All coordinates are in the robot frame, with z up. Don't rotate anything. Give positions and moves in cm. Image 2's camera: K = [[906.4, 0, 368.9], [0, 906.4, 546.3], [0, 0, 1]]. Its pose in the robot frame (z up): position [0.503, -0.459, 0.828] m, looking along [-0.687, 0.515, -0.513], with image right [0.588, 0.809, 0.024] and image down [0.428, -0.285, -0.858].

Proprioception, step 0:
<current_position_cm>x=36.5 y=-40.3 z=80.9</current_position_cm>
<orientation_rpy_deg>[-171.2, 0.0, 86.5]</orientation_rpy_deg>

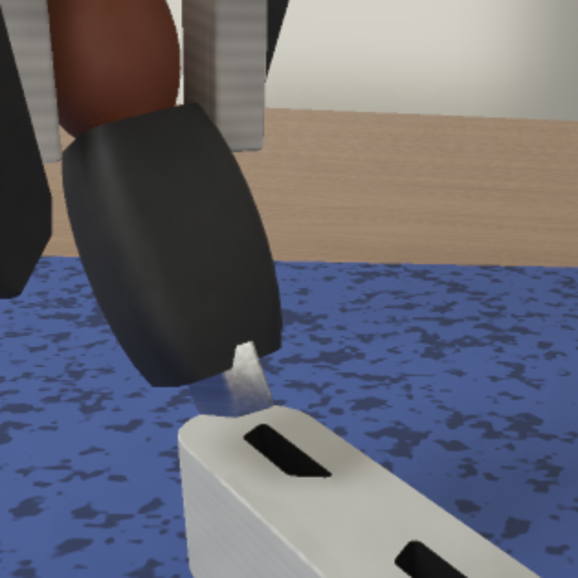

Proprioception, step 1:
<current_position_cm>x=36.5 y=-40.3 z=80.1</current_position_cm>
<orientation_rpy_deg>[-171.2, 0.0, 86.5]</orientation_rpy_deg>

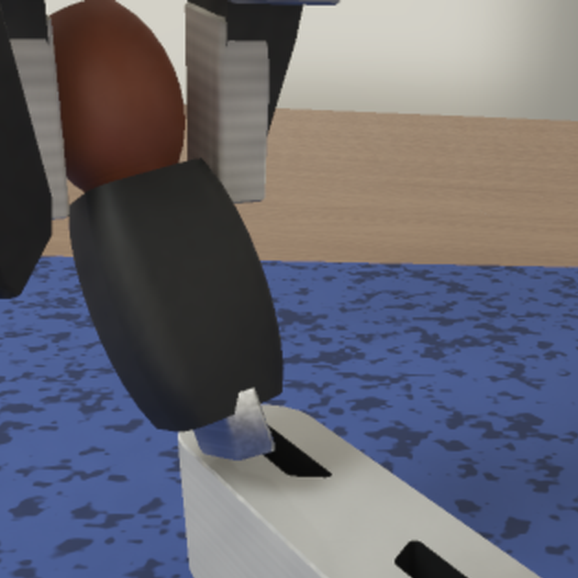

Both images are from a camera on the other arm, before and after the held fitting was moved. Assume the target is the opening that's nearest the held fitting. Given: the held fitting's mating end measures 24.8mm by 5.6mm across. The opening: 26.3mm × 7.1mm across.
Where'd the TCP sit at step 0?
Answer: x=36.5 y=-40.3 z=80.9
